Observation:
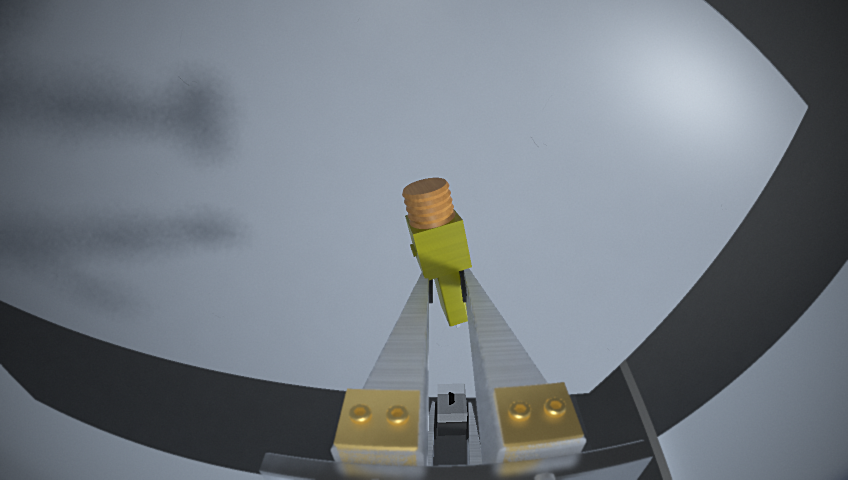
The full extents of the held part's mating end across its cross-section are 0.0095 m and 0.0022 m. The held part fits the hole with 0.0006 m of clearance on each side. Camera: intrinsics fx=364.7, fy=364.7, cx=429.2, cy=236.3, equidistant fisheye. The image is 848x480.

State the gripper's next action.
Tilt the held part's back end 11° right and 3° away from the camera, pivoting on its tip. Roll it 12° clockwise, as seen from its back end. Shift the held part 2.0 mm left and 2.5 mm away from the camera. Then guide it straight in.
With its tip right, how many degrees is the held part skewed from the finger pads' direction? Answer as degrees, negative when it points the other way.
11
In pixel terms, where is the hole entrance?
x=451, y=398
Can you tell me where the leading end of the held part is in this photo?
x=456, y=323
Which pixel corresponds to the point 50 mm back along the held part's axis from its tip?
x=436, y=234
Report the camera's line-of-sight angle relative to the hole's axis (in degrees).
41°
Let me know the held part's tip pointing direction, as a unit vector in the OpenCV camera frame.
[0.21, 0.88, 0.43]
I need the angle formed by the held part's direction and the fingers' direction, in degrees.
88°
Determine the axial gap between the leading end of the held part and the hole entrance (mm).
59.6 mm
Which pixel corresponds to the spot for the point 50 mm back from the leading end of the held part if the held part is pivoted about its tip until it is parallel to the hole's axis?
x=458, y=230
